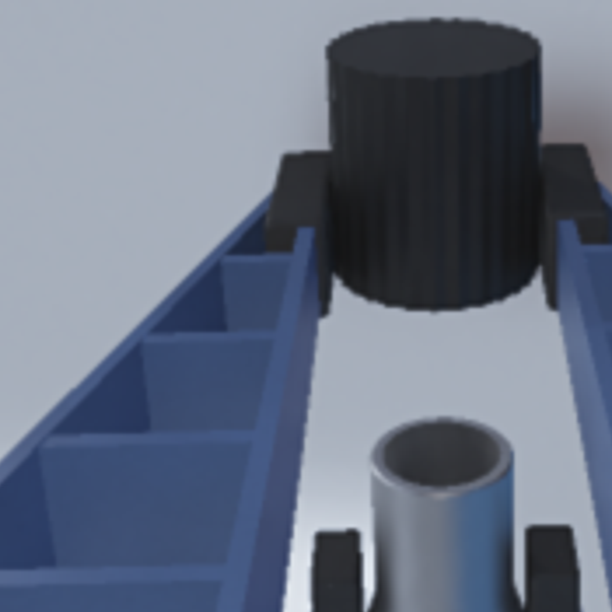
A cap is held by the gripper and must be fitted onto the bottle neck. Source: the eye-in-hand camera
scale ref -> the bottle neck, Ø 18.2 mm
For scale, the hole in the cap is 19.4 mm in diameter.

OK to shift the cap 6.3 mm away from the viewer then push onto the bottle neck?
Yes. It's already straight, so go ahead.
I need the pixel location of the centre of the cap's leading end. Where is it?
(436,266)
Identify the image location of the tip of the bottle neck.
(441,453)
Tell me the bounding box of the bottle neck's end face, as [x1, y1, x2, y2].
[369, 415, 513, 494]
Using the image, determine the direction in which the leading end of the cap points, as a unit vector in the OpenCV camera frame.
[0.01, 0.93, 0.38]
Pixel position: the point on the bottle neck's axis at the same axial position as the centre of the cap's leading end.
(436,243)
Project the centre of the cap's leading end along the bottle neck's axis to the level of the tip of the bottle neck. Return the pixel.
(441,481)
